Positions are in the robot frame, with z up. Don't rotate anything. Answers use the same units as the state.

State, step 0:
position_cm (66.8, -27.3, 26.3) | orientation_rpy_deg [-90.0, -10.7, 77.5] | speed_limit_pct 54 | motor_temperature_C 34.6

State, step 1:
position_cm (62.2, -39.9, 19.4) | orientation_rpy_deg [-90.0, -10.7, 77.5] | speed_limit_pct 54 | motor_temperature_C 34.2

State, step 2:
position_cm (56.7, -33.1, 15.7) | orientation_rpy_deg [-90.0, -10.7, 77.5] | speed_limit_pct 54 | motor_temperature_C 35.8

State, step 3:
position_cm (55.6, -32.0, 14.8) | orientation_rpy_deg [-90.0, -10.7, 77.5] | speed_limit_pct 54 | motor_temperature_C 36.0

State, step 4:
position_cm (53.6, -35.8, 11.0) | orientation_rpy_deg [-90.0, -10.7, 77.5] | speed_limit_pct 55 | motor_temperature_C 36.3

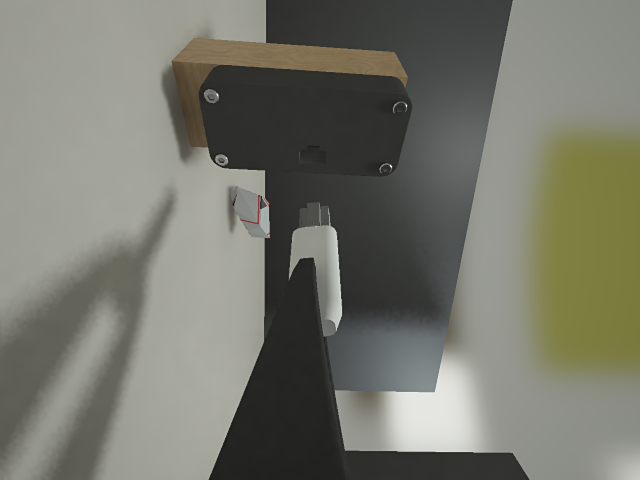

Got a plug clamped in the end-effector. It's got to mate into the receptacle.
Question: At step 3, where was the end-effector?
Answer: (55.6, -32.0, 14.8)
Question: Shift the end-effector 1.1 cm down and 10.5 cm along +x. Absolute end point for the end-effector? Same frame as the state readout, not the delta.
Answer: (64.1, -35.8, 9.9)
